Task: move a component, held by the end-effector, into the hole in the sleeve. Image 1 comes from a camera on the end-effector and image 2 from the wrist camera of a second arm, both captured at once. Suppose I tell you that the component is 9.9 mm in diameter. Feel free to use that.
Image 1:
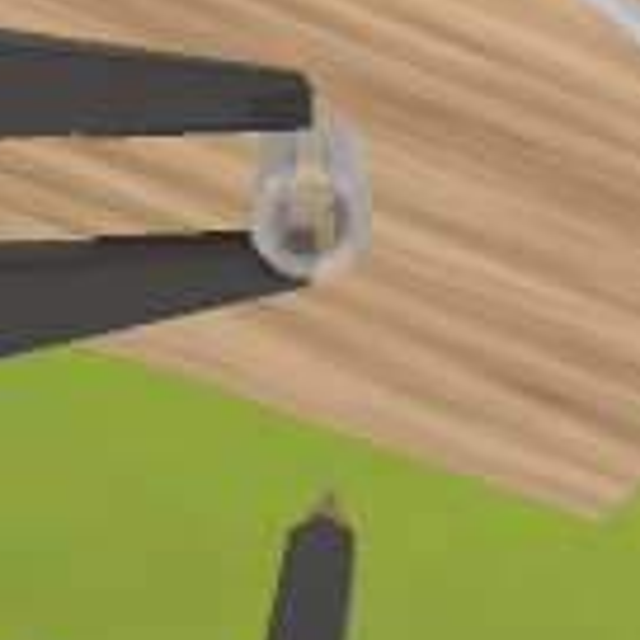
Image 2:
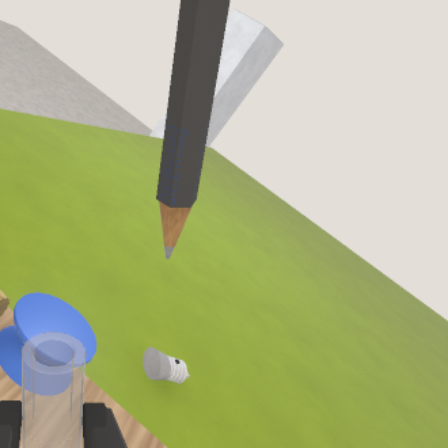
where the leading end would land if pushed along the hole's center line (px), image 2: (156, 348)
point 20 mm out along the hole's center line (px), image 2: (55, 290)
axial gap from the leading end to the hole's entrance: 29 mm
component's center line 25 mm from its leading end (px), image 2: (180, 169)
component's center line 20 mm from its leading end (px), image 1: (320, 559)
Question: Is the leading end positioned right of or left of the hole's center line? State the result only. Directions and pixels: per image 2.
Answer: right
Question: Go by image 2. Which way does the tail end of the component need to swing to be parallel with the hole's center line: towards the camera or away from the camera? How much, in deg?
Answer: 5° away
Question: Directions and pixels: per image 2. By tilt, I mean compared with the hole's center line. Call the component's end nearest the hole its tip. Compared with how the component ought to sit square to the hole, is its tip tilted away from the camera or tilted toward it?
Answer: Away from the camera
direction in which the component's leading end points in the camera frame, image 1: [0.14, -0.32, 0.94]
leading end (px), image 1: (332, 488)
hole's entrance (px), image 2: (53, 351)
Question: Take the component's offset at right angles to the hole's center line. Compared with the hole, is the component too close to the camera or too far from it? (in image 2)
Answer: Too far
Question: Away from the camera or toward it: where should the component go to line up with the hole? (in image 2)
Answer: Toward it
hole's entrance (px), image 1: (310, 222)
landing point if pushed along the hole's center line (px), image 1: (329, 402)
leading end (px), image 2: (167, 258)
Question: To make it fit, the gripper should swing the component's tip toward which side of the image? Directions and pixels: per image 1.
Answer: Left
